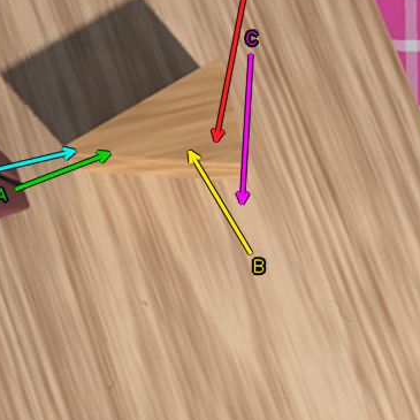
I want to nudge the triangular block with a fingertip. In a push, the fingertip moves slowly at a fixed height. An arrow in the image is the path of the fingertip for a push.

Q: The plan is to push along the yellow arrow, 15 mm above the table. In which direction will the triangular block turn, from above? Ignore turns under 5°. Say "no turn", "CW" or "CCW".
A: CCW
